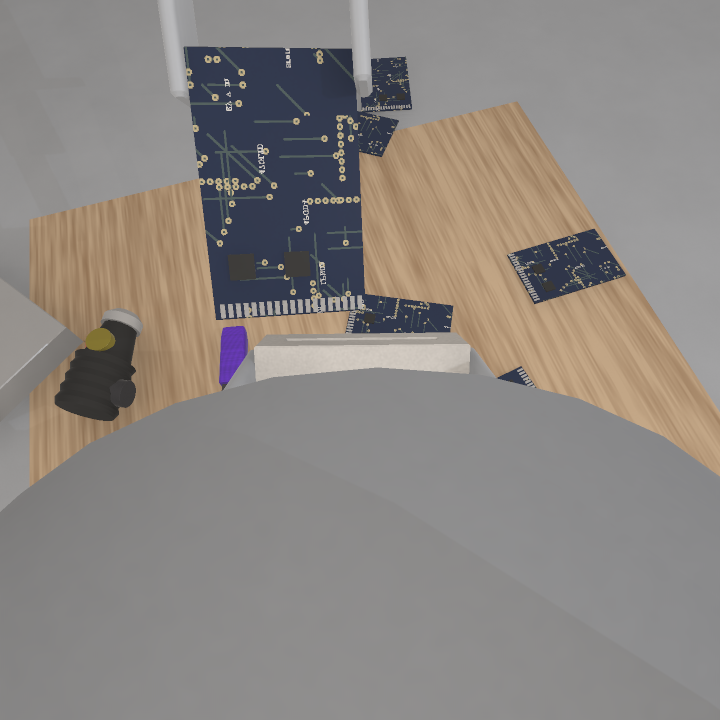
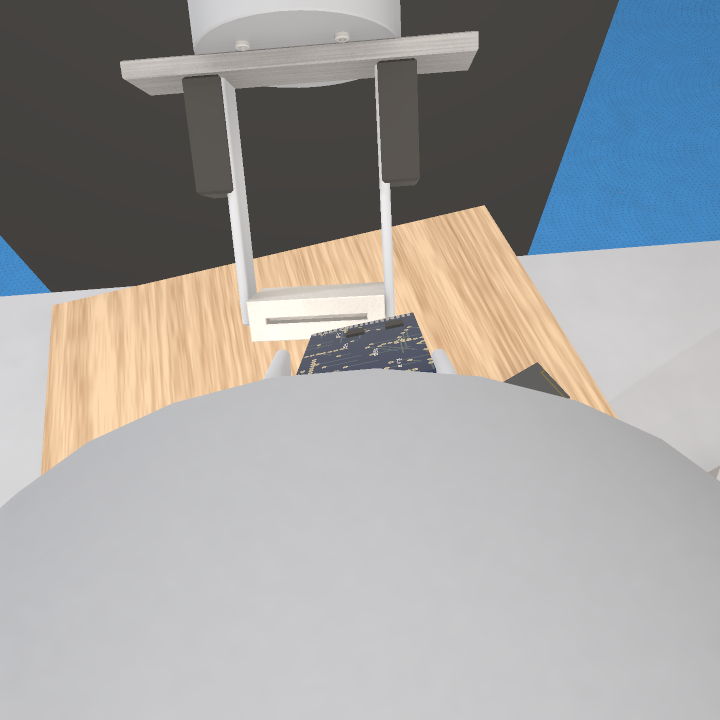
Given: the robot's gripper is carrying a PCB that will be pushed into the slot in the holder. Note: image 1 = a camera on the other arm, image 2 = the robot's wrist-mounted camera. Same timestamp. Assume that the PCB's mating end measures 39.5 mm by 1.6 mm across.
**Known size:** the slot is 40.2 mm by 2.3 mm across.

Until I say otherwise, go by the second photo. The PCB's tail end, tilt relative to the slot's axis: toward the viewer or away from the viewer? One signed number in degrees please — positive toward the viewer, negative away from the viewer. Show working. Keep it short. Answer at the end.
Tip at [362, 325]
30 mm back along its center line: [361, 348]
If it were straight, that would be at [358, 349]
The difference has a component of 1.5 px toward the viewer
At about 2.95 px/mm, that's 1.5 / 2.95 = 0.5 mm
Its tail end leans asin(0.5 / 30) = 1° that way, so its tip points away from the viewer
Answer: 1
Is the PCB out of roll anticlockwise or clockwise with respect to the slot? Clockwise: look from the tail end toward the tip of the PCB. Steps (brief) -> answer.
Across its tip, its midline runs from [312, 335] to [413, 314]
Matched to the slot, that would run from [311, 328] to [414, 322]
So it's rolled about 9° anticlockwise
Answer: anticlockwise
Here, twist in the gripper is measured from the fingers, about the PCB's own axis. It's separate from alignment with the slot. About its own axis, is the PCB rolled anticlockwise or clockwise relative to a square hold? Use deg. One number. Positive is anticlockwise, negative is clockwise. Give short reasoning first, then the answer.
Across its tip, its midline runs from [312, 335] to [413, 314]
Square in the fingers, that would run from [311, 325] to [414, 325]
So it's rolled about 13° anticlockwise
Answer: 13
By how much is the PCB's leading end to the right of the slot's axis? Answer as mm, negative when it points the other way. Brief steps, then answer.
Tip at [362, 325], slot at [316, 319]
Gap along the axis ≈ 6.5 mm
Pushed straight in, it lands at [363, 320]
Its miss has a component of 44.8 px to the right
Scale that way ≈ 2.54 px/mm
Offset = 44.8 / 2.54 = 17.6 mm
Answer: 17.6
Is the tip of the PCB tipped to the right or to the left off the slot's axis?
left
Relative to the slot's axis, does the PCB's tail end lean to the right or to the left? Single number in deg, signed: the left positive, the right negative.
-2
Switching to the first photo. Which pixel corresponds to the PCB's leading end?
[292, 314]
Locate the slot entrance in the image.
[361, 338]
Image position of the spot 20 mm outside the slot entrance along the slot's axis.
[361, 262]
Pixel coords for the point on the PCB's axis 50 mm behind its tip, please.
[276, 109]
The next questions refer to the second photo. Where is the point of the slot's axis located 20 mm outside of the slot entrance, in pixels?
[309, 333]
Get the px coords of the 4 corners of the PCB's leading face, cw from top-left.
[312, 333], [412, 312], [413, 316], [313, 337]
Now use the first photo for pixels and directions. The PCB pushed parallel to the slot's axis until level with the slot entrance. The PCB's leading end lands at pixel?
[293, 338]
